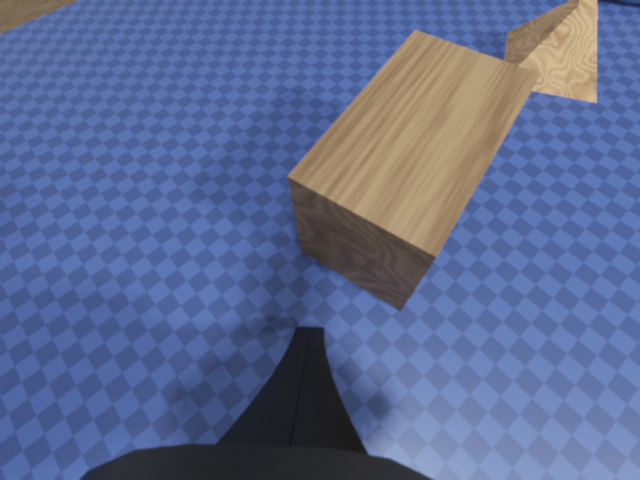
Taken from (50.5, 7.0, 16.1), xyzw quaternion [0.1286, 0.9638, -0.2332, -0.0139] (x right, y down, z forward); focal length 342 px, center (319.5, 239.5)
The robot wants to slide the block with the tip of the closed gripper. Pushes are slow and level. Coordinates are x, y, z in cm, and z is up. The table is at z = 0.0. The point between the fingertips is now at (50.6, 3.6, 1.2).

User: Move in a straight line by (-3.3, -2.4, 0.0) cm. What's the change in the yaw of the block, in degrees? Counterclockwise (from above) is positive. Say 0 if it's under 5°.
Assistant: 0

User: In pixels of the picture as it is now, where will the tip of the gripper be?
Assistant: (365, 262)

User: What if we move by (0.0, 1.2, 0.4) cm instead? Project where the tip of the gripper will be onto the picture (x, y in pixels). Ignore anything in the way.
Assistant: (316, 356)

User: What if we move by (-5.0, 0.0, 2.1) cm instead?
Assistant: (430, 284)
